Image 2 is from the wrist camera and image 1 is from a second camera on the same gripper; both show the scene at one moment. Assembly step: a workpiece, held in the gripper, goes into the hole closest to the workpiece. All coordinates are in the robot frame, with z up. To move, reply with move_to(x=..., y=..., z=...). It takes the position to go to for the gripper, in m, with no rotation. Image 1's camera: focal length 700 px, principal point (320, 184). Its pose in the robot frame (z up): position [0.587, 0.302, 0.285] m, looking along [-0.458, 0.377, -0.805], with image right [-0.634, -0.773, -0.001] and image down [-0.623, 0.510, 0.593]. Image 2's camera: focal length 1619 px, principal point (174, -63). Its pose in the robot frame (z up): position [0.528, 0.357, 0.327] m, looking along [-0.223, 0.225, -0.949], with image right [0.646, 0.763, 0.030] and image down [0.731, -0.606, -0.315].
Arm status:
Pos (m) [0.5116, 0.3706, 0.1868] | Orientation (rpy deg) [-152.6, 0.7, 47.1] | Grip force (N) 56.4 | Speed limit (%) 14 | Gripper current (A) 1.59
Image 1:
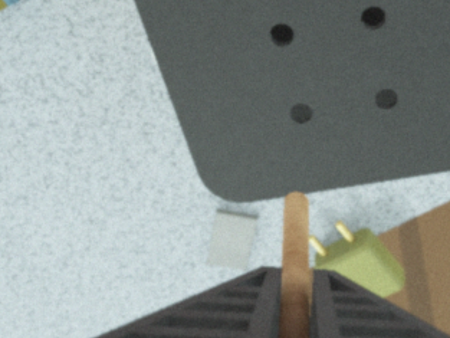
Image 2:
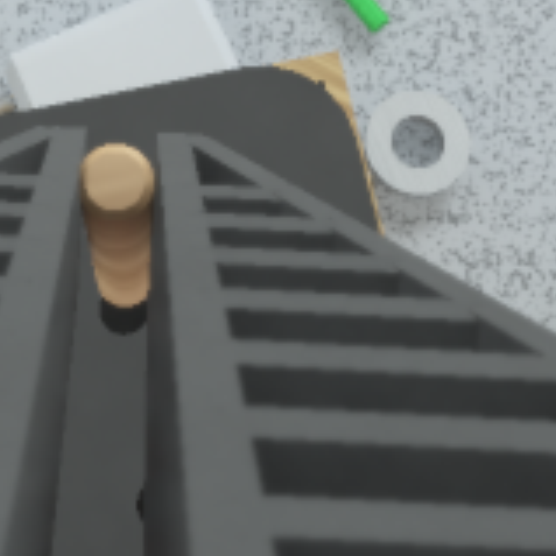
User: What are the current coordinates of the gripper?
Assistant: [0.5116, 0.3706, 0.1868]
